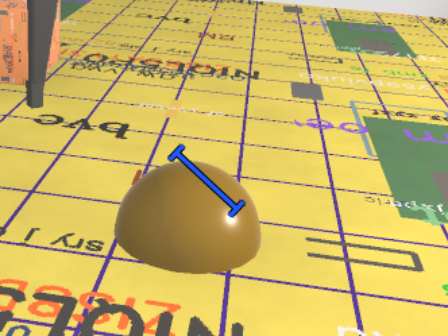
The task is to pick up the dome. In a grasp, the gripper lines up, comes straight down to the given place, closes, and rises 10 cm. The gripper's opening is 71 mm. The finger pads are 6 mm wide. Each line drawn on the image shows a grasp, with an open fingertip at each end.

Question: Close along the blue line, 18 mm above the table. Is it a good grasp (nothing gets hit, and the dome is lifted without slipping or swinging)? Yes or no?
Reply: No
